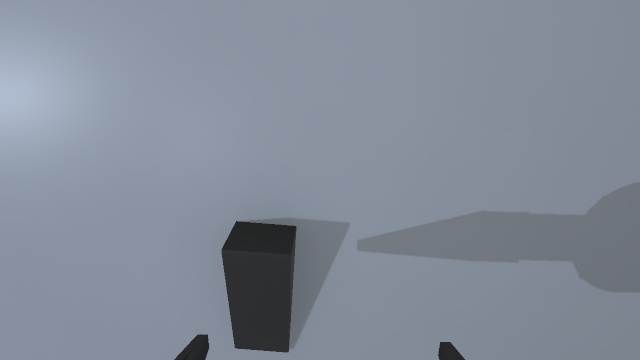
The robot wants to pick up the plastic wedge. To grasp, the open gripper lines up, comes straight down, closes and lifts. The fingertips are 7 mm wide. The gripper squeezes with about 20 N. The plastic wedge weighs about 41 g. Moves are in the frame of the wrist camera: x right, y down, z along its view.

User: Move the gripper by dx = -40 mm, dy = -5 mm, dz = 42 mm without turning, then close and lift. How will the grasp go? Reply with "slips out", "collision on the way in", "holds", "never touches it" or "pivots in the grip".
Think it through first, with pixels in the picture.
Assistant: Open fingertips: (151, 294) and (330, 300)
Their height above the table: 27 mm
Way in: clear.
Between the pads: nothing. They close 4 mm short of it.
Answer: never touches it
